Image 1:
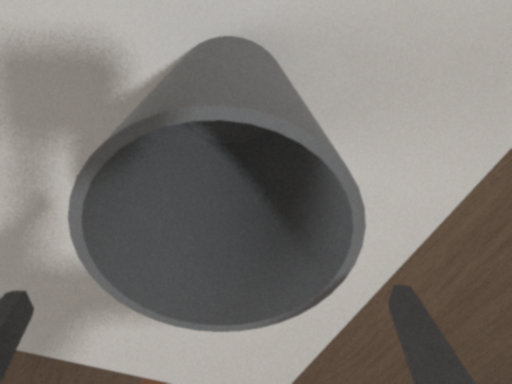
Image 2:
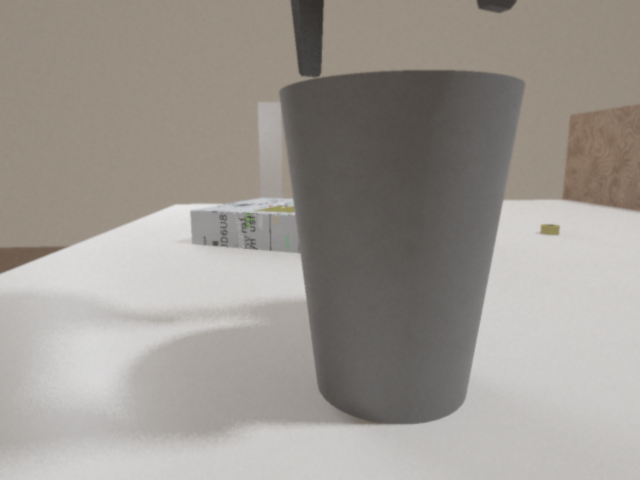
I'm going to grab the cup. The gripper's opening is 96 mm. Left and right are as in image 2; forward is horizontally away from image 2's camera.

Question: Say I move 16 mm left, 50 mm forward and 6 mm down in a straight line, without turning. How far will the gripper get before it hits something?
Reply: All the way
